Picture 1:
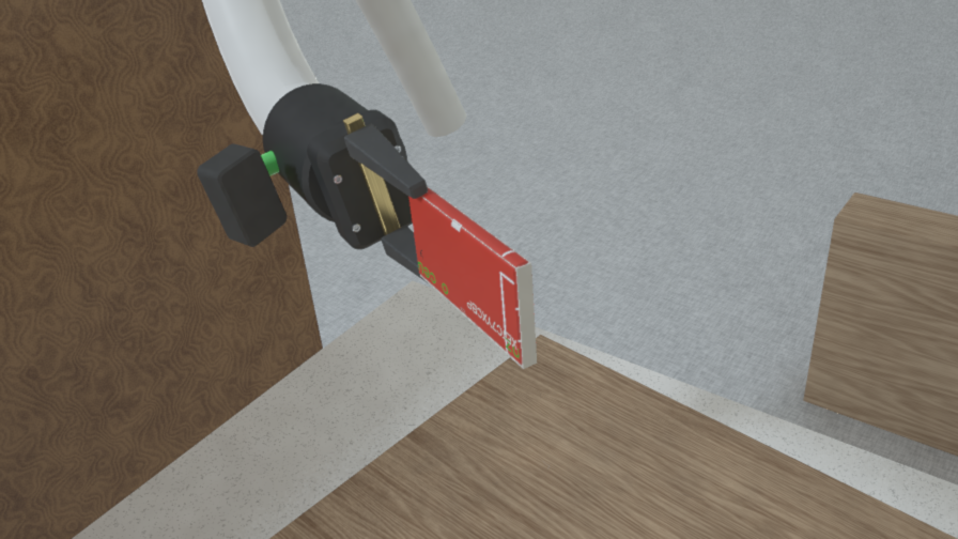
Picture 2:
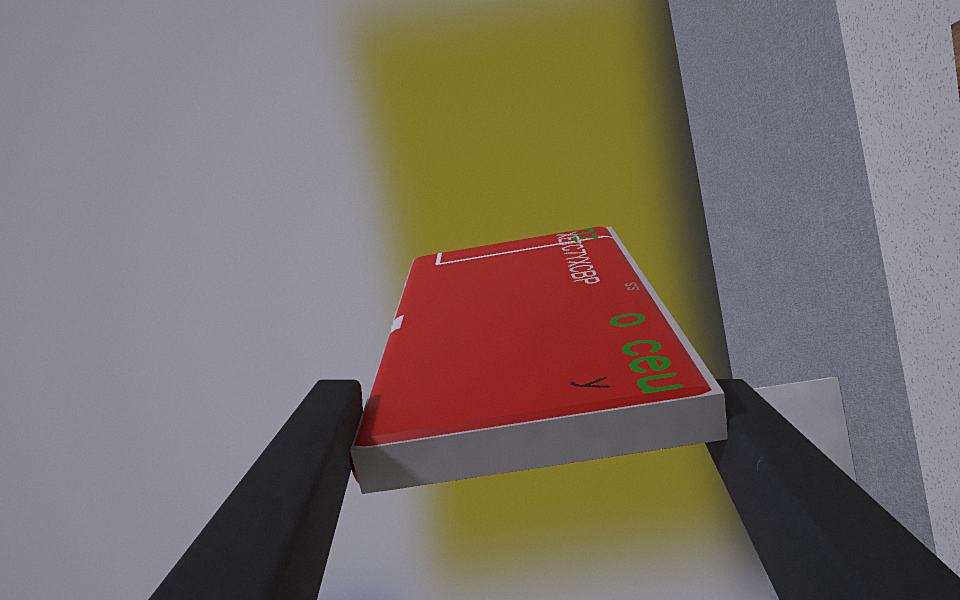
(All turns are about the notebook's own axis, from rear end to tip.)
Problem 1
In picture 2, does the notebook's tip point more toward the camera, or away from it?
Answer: away
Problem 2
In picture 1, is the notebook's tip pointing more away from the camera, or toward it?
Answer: toward
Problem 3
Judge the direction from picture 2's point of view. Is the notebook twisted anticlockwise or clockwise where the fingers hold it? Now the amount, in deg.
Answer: anticlockwise, 10°
